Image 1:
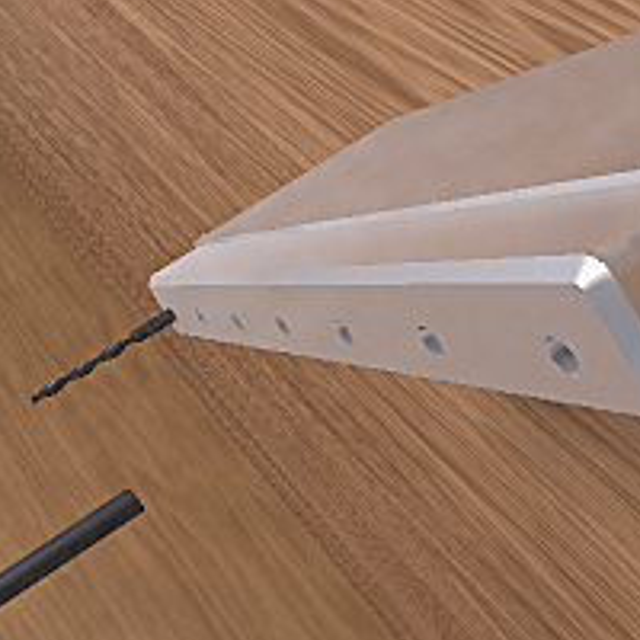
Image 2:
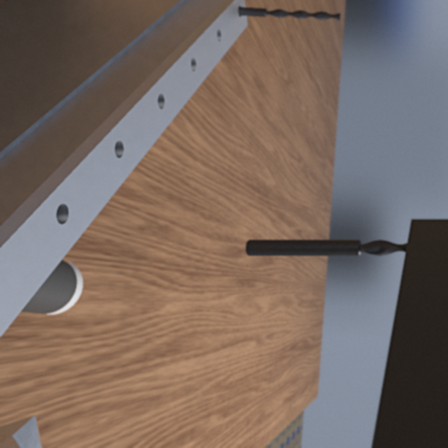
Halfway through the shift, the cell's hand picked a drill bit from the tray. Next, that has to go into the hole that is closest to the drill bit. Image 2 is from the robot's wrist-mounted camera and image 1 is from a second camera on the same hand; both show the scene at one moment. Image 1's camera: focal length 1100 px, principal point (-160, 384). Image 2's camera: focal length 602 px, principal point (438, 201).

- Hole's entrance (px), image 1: (430, 341)
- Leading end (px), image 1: (137, 498)
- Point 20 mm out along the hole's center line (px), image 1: (288, 426)
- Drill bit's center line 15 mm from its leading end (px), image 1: (37, 565)
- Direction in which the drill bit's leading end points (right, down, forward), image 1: [0.81, -0.57, -0.11]
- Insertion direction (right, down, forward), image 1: [0.84, -0.53, -0.11]
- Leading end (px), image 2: (247, 247)
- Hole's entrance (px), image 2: (62, 214)
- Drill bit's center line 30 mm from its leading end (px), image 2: (384, 247)
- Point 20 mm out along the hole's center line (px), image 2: (154, 217)
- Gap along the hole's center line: 41 mm
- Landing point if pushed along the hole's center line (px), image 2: (55, 239)
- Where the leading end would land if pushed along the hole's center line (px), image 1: (435, 321)
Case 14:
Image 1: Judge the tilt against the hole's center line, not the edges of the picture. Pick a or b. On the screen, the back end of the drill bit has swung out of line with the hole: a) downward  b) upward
a
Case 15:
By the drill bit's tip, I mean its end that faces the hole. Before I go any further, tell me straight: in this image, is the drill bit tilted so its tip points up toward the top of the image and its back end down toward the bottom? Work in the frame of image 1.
Yes
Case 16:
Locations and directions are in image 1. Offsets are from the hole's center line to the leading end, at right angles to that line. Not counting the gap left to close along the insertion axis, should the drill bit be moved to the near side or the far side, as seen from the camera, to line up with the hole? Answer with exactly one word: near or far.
far
